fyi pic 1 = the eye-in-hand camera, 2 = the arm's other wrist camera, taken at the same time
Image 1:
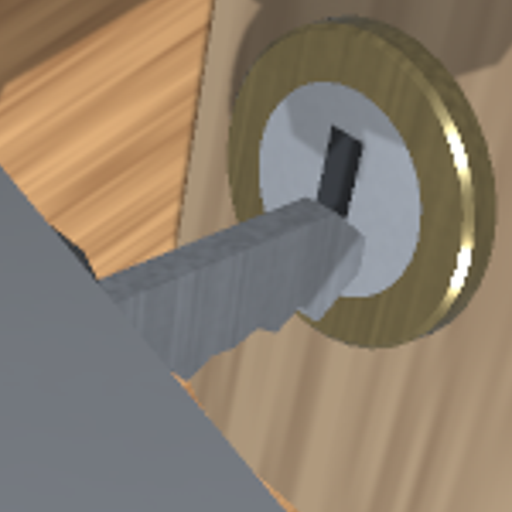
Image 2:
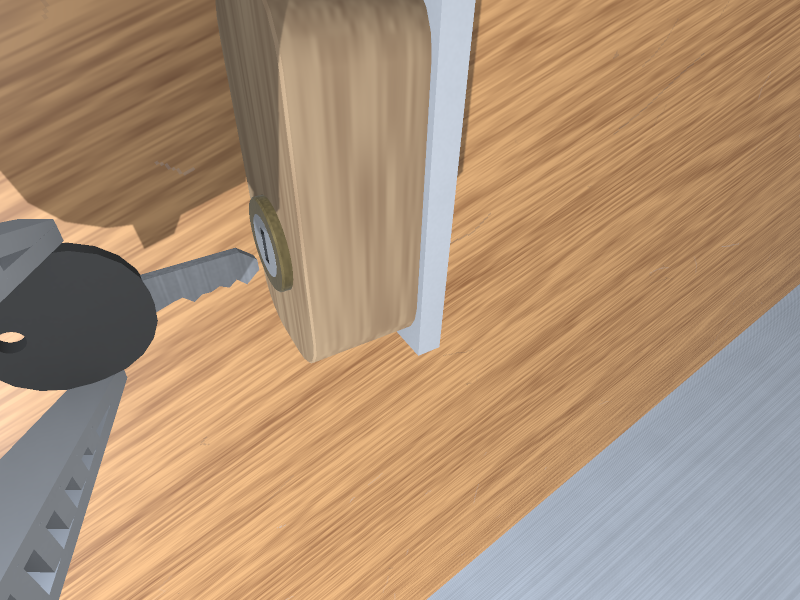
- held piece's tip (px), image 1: x=348, y=246
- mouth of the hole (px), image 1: x=335, y=191
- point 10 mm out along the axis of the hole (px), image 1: x=210, y=233
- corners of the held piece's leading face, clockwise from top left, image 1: x=336, y=221, x=366, y=237, x=359, y=271, x=330, y=254
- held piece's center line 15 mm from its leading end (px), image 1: x=155, y=328
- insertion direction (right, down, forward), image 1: [0.86, -0.30, 0.42]
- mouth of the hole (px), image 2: x=264, y=246
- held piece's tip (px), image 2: x=256, y=262
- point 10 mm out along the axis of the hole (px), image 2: x=215, y=258
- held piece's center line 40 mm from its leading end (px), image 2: x=15, y=335
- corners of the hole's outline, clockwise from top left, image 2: x=259, y=226, x=263, y=231, x=269, y=265, x=265, y=259
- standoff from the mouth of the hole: 3.3 mm
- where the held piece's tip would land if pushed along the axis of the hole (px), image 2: x=272, y=257
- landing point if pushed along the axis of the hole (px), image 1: x=388, y=231
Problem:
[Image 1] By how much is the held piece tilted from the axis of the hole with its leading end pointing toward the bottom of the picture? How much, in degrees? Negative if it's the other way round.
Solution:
-3
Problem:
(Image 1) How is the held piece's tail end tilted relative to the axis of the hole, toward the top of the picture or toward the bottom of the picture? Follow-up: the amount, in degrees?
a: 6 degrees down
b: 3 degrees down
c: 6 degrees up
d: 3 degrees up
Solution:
b
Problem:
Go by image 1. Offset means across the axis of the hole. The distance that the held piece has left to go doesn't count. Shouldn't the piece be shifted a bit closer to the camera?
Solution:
No
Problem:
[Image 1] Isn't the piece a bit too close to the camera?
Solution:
Yes
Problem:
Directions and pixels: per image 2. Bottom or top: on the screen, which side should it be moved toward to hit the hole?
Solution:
top
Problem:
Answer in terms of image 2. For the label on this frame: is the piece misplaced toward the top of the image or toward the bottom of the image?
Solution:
Bottom
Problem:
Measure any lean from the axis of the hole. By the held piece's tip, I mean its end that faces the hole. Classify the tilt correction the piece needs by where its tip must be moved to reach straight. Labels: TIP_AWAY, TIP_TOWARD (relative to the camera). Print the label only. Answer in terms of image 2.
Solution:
TIP_TOWARD
